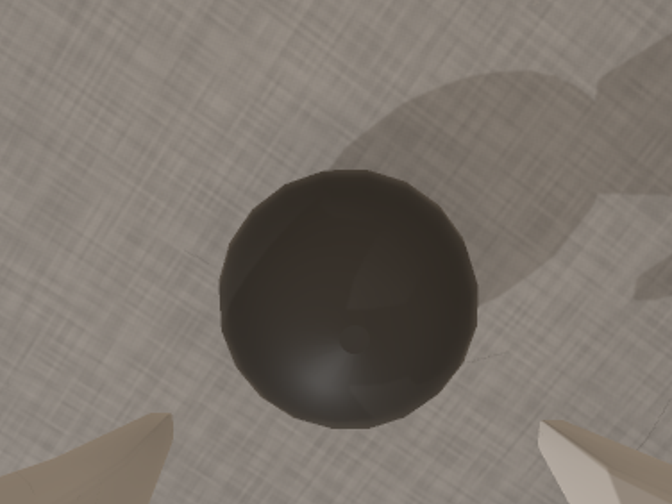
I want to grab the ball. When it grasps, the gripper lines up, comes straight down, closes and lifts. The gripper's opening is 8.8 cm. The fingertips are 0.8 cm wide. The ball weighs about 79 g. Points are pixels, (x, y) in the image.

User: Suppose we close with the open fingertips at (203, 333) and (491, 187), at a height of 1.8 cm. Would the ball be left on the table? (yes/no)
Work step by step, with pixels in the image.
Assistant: Way in: clear.
The fingers overlap it by 4.5 cm from their tips.
Width at the pads: 6.2 cm
Once gripped, the pads press on it head-on.
Weight: about 79 g
Center of mass: (346, 296), 0.5 cm horizontally from the middle of where it's gripped
The pads can hold that.
Answer: no
